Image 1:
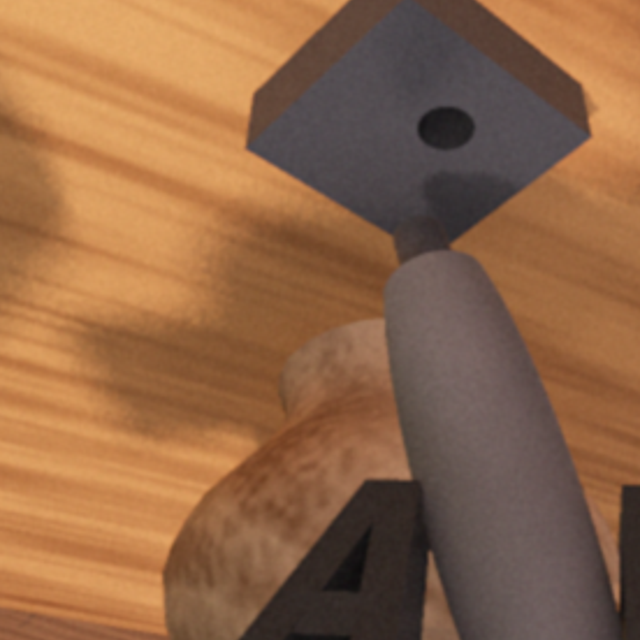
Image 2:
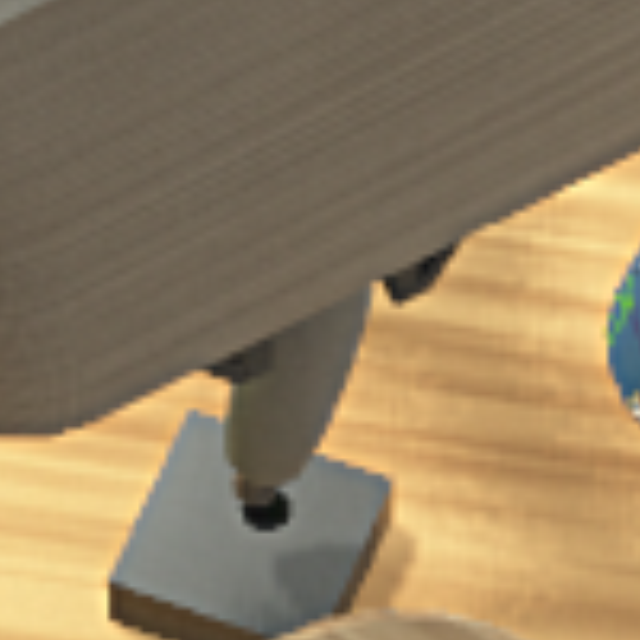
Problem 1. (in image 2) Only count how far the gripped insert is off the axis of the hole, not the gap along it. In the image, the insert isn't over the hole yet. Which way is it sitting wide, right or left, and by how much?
Left, 1 mm
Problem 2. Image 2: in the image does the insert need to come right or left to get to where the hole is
right
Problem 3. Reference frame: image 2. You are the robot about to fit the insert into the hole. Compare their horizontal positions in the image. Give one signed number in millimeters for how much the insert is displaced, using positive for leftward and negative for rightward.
+1 mm
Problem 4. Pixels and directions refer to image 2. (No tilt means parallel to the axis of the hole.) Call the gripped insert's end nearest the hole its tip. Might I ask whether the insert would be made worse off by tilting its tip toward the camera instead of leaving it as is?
Yes
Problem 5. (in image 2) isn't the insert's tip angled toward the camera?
yes
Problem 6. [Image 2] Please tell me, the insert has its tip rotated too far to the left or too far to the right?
Too far to the left.
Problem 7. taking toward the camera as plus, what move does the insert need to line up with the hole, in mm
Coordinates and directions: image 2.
-4 mm
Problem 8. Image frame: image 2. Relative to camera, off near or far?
Near
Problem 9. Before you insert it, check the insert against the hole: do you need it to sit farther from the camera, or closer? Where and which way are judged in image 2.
Farther
